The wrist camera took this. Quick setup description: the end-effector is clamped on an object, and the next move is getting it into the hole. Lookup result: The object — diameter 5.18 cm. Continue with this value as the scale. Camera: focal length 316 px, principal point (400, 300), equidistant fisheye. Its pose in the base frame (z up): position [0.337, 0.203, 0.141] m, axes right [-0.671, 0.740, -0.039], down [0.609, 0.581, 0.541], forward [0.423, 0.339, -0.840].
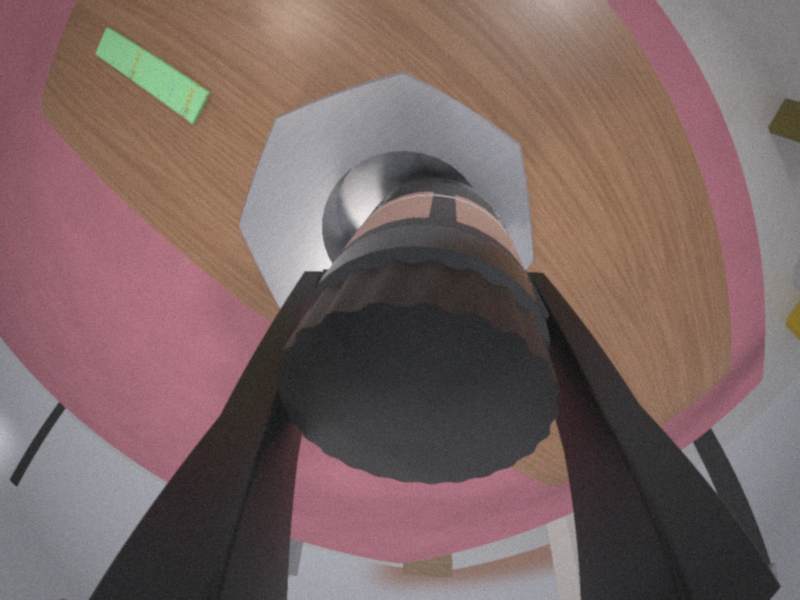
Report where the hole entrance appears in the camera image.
(403, 234)
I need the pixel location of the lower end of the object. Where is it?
(435, 246)
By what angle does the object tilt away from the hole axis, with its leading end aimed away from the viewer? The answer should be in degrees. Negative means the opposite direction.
1
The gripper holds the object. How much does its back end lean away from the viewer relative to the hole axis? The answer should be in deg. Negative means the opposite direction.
-1
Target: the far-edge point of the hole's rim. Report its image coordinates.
(407, 304)
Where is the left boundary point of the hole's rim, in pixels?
(322, 239)
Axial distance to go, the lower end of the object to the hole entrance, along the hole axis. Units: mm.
2.7 mm
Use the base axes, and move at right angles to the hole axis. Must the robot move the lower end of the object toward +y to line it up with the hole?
No
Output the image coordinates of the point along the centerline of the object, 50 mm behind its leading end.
(425, 331)
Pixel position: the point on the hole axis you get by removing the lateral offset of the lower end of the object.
(403, 237)
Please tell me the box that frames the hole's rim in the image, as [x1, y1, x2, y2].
[322, 151, 485, 304]
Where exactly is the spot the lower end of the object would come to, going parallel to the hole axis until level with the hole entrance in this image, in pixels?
(435, 244)
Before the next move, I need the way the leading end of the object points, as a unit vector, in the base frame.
[-0.07, 0.08, -0.99]
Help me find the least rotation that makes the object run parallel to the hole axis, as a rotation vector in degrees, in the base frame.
[-5, -4, 0]
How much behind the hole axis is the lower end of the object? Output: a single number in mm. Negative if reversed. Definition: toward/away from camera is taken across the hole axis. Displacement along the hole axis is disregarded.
4.3
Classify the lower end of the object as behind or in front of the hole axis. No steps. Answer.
Behind
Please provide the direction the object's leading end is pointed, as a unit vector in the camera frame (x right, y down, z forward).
[0.14, -0.53, 0.83]
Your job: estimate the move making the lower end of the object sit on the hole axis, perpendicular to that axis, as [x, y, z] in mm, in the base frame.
[5.4, -11.2, 0.0]
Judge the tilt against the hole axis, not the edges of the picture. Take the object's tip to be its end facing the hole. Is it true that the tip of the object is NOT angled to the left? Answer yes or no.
yes
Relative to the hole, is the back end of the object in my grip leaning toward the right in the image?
No
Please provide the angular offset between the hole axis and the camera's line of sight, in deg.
21°
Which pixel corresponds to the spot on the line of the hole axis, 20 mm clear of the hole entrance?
(401, 257)
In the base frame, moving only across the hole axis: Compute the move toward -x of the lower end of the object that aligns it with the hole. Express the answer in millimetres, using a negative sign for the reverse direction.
-5.4
